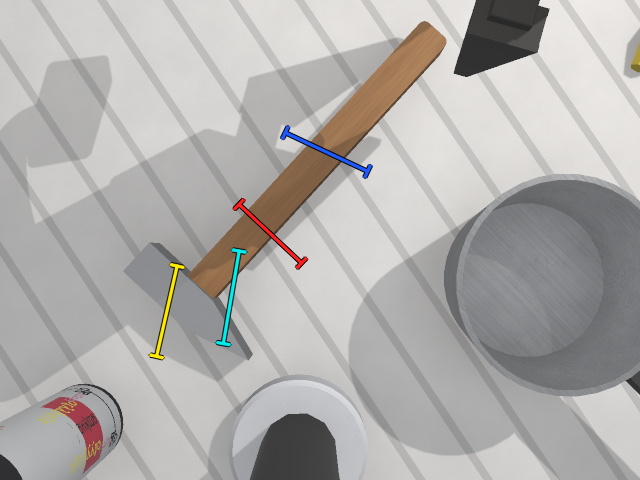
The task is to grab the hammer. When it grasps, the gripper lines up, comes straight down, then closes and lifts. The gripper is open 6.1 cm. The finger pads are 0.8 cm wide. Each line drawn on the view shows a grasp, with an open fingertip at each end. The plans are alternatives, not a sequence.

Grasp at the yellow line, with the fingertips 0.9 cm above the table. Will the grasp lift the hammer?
No.

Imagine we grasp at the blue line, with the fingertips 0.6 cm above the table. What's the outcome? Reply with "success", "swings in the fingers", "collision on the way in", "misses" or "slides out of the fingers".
swings in the fingers
